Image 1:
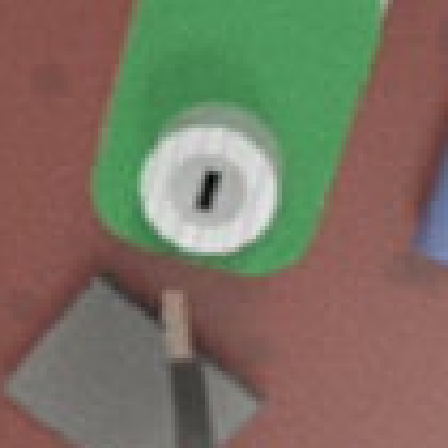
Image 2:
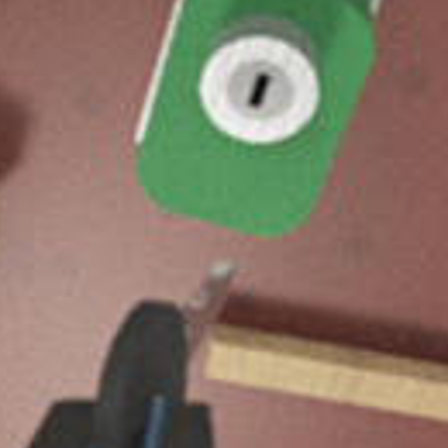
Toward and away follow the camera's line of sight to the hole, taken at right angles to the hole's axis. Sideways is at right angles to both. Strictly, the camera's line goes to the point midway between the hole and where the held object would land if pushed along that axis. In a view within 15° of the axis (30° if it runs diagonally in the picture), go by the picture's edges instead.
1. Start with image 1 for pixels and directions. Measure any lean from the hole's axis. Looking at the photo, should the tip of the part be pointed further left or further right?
It should be pointed further right.

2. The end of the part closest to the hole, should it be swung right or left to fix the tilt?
It should be swung right.

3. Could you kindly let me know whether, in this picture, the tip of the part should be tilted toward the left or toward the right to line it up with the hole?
The tip should be tilted toward the right.

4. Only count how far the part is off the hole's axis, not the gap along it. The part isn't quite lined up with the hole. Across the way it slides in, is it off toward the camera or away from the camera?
toward

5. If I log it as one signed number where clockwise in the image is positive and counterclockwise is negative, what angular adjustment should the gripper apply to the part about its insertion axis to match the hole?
17°

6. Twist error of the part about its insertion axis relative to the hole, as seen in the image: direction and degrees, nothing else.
counterclockwise 17°

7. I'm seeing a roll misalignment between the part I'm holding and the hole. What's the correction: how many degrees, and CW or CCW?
17° CW
